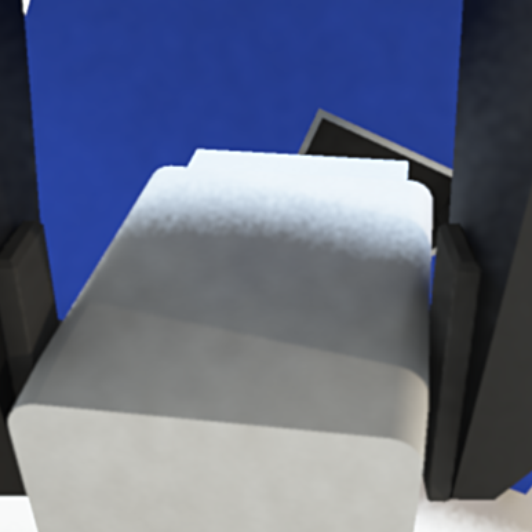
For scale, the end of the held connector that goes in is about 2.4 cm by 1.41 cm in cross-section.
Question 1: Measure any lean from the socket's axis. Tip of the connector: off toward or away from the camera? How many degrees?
Toward, 5°

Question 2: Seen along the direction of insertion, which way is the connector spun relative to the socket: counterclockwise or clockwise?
It's spun counterclockwise.

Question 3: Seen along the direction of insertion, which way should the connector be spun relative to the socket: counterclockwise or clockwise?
It should be spun clockwise.

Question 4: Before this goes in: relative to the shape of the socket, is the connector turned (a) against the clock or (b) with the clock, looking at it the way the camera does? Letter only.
a

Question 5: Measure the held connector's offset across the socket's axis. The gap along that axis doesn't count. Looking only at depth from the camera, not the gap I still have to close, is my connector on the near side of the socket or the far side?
It's on the near side.

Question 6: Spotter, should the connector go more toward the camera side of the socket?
No

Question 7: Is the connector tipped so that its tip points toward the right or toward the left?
Its tip points toward the right.

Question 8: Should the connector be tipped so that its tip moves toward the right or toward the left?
Its tip should move toward the left.

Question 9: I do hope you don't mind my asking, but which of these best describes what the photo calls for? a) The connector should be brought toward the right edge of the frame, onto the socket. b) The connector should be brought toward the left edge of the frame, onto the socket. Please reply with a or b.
a

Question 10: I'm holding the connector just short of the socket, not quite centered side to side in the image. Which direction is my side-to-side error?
Leftward.

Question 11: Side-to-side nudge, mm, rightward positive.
9.9 mm
